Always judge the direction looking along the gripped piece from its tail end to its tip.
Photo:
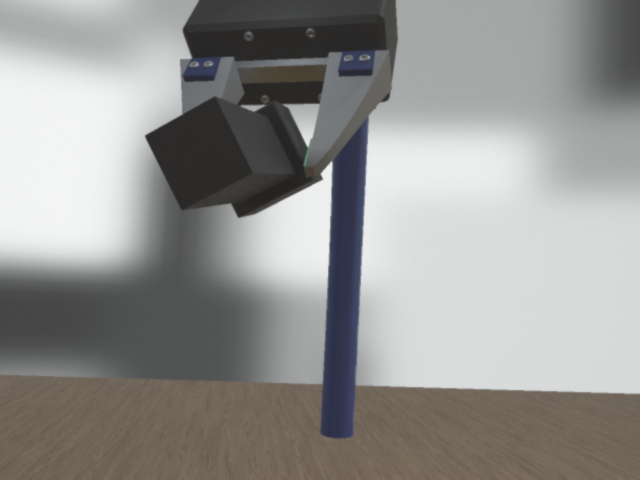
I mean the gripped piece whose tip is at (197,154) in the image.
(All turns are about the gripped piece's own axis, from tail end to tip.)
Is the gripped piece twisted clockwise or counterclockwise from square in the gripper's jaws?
Clockwise

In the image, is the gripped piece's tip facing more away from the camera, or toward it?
Toward

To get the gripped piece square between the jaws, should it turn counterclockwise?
Yes
